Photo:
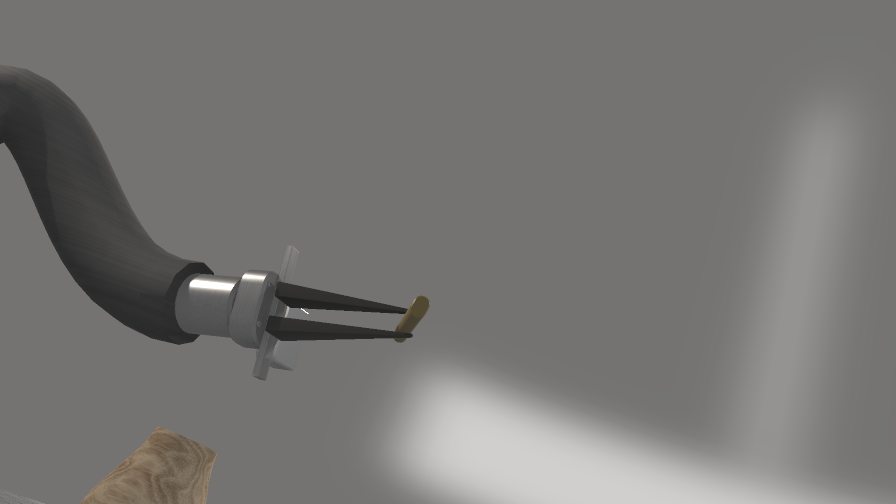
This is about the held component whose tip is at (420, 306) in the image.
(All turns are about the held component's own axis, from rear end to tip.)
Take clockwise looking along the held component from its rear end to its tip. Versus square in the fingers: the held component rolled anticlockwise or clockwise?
anticlockwise

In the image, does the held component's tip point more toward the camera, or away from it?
toward

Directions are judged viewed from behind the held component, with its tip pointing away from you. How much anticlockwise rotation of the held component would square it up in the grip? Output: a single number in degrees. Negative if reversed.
-18

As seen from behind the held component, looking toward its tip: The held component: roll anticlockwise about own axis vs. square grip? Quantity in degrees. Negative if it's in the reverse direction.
18

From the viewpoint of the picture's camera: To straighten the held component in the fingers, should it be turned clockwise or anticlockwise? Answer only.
anticlockwise
